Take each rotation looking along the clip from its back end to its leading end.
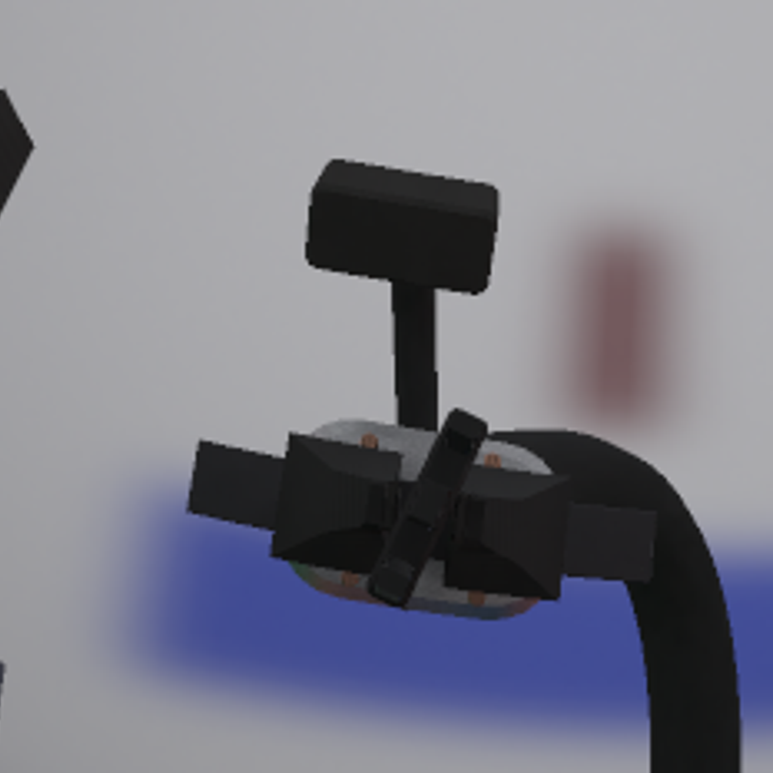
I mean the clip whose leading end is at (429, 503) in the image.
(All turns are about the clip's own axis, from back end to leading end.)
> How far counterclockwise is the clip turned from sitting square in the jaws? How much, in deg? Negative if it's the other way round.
17
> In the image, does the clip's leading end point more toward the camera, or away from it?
Toward
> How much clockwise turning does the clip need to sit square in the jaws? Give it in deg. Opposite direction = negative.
17
